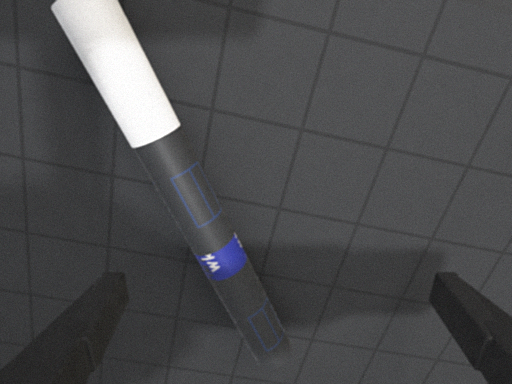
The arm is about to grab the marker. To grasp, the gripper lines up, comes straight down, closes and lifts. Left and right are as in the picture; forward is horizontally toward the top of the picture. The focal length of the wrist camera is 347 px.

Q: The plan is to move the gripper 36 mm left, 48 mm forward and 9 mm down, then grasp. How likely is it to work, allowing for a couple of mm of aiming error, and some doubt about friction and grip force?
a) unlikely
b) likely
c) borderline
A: b

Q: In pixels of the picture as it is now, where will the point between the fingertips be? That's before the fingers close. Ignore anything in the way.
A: (172, 152)

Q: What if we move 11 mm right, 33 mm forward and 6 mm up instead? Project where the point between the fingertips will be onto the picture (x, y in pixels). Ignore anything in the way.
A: (321, 212)
